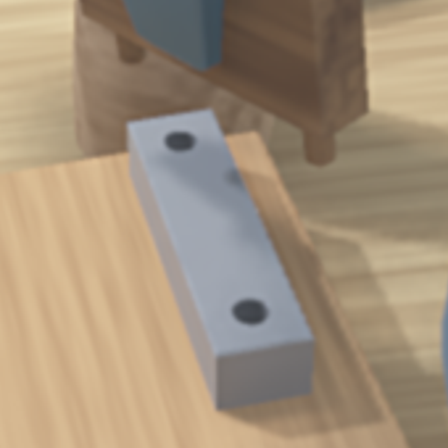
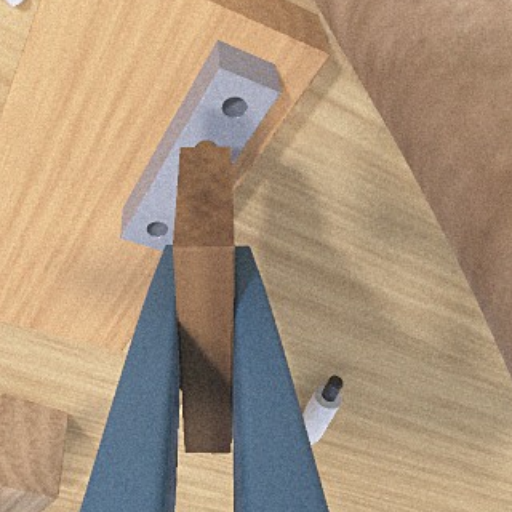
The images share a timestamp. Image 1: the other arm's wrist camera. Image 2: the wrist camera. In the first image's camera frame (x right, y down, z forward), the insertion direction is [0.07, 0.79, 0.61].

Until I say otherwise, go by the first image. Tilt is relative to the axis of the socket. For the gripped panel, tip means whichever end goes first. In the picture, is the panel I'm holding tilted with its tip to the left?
No
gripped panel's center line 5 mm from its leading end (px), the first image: (218, 76)
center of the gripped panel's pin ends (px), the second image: (207, 230)
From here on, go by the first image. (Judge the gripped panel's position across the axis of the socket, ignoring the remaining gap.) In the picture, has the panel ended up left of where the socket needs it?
No
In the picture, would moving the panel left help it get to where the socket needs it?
Yes
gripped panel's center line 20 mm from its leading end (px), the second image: (206, 306)
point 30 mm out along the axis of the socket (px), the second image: (195, 282)
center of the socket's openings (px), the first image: (213, 220)
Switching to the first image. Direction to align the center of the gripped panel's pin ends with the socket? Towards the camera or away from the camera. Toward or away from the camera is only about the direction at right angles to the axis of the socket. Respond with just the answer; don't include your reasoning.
towards
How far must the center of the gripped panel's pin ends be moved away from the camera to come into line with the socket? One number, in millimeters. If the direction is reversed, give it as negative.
-3
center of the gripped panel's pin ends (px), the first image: (221, 107)
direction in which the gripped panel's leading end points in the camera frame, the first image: [0.16, 0.82, 0.55]
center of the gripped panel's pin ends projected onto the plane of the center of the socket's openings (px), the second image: (204, 169)
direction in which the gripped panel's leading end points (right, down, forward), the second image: [0.03, -0.61, 0.79]
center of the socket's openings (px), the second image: (192, 173)
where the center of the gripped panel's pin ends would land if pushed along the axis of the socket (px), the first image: (221, 208)
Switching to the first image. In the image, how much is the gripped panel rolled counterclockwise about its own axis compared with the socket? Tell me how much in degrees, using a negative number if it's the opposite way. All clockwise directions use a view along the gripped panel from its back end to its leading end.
27
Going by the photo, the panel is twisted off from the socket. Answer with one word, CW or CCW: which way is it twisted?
CCW
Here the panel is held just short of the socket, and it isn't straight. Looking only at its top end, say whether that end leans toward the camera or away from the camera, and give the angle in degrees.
Away from the camera, 3°
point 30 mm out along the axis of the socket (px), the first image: (213, 48)
